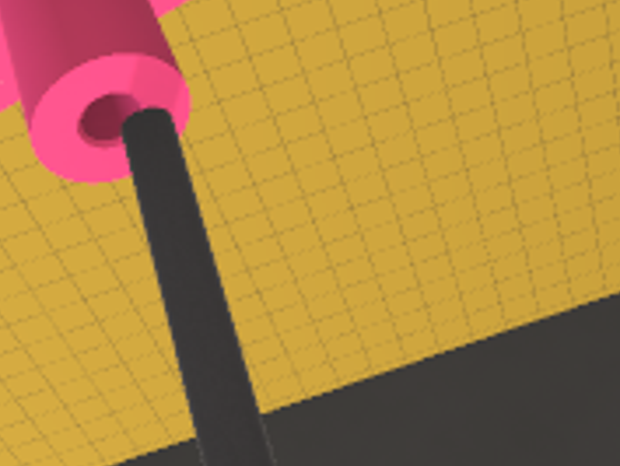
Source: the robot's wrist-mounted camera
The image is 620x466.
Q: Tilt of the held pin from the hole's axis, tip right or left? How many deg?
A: Right, 4°
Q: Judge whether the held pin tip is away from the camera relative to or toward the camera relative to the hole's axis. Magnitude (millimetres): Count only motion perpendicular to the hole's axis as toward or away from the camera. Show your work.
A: Tip at (147, 125), hole at (112, 120)
Gap along the axis ≈ 0.6 mm
Pushed straight in, it lands at (145, 122)
Its miss has a component of 14.1 px away from the camera
Scale that way ≈ 7.04 px/mm
Offset = 14.1 / 7.04 = 2.0 mm
=> Away, 2.0 mm
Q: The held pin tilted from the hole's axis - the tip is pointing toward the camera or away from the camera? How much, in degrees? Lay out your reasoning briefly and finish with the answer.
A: If it were straight, the held pin would be seen about 44° from end-on
It's seen about 52° from end-on
Its back end leans 52 - 44 = 8° away from the camera, so its tip points toward the camera
=> Toward, 8°
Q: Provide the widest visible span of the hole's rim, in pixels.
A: 62 px
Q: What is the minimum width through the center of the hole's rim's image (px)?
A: 45 px
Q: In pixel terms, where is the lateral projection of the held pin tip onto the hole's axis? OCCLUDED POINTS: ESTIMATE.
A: (113, 123)
